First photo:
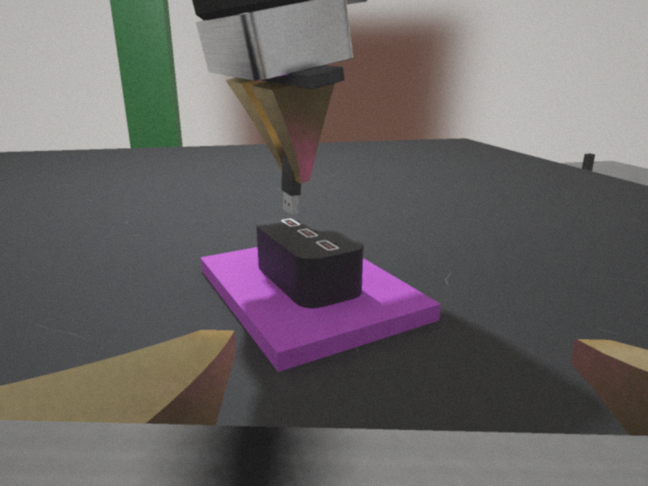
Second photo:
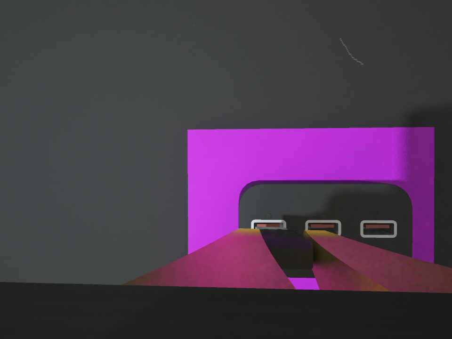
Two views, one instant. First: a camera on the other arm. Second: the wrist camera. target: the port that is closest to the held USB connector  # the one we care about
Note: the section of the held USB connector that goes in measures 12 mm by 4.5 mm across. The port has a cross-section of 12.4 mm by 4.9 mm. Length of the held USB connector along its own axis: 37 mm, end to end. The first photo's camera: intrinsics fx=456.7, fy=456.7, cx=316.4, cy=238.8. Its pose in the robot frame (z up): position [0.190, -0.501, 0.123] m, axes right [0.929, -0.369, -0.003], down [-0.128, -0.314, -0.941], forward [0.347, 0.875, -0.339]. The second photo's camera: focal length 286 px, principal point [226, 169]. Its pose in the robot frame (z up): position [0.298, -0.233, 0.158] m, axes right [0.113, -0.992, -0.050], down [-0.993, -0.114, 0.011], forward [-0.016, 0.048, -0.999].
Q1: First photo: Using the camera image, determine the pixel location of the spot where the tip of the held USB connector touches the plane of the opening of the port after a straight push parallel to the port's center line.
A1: [290, 222]
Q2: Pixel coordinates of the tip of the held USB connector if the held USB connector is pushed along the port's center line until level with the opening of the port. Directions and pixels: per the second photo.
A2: [268, 228]
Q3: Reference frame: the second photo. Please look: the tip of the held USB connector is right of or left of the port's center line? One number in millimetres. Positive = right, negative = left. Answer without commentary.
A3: 0
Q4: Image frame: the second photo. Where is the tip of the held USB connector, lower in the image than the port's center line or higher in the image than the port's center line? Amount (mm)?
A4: 0 mm
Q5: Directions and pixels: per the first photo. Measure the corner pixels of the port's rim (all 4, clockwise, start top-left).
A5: [282, 220], [290, 219], [298, 224], [291, 225]
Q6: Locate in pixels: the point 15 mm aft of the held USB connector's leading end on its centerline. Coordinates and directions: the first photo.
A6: [291, 187]
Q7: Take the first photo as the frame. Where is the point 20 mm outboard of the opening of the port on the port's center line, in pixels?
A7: [289, 190]
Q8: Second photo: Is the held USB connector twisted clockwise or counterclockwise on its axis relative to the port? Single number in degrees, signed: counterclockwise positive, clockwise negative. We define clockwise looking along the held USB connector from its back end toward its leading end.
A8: -2
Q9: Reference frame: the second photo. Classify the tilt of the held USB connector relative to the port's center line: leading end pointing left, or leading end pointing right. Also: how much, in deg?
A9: 3° left
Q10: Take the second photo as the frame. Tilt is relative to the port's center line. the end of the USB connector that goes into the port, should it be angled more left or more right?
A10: right
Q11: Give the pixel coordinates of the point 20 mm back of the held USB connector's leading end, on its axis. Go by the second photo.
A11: [280, 244]
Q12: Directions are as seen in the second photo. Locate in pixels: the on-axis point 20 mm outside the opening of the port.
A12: [274, 240]
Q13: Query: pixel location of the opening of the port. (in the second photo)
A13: [268, 228]
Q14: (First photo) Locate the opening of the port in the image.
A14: [290, 222]
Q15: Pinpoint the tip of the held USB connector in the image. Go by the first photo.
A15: [290, 211]
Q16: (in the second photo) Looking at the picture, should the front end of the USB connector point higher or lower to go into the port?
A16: higher
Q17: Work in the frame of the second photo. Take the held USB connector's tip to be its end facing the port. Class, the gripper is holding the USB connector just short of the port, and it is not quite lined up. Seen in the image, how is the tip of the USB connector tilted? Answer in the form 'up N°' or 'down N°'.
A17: down 2°
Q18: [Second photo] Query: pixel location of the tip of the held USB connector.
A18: [270, 232]
